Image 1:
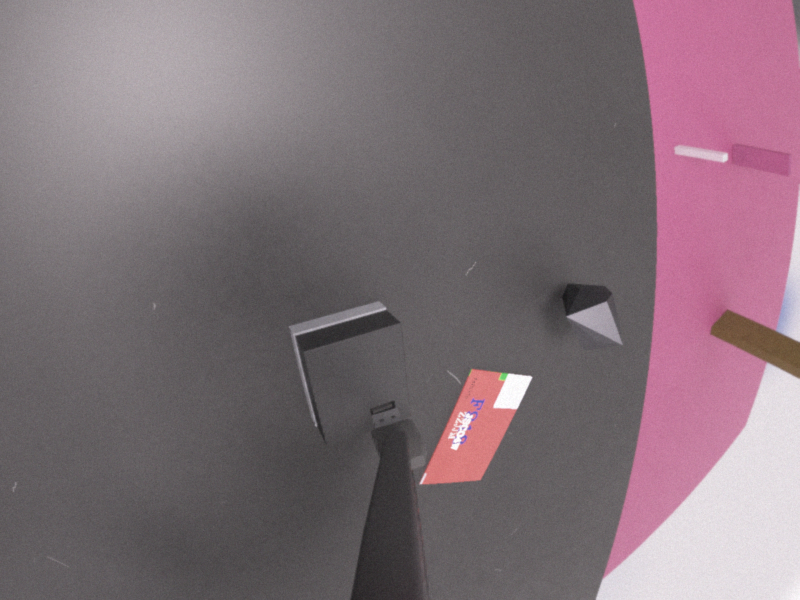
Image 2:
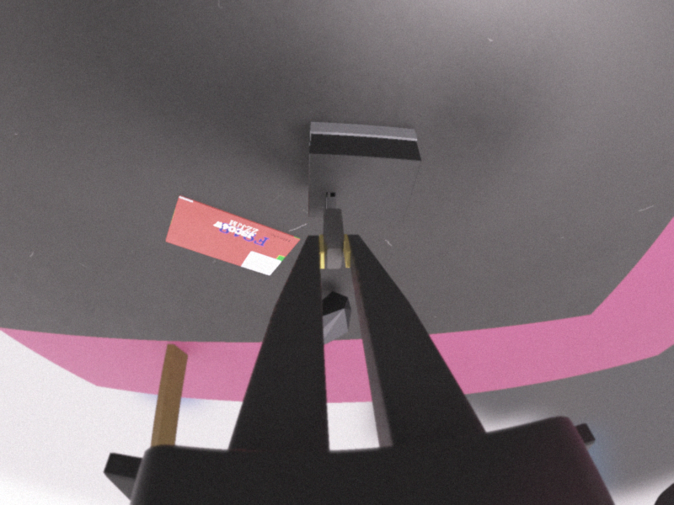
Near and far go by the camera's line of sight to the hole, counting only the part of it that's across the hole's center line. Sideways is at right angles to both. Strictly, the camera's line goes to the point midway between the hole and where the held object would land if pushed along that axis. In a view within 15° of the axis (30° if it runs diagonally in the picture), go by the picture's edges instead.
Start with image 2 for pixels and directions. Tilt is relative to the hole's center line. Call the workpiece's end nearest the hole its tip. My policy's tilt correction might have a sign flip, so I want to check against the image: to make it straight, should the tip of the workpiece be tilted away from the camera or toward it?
The tip should be tilted toward the camera.
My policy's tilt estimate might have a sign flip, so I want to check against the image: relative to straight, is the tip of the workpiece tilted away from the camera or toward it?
The tip is tilted away from the camera.
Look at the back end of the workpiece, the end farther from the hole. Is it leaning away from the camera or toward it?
Toward it
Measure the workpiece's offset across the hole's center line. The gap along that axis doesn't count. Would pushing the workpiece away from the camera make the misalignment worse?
No
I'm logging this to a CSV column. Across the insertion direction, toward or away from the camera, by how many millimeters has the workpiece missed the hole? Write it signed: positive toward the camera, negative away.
1
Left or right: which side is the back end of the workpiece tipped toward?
Right
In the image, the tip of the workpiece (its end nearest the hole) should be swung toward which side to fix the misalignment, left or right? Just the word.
right
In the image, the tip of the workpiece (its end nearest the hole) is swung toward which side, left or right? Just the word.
left
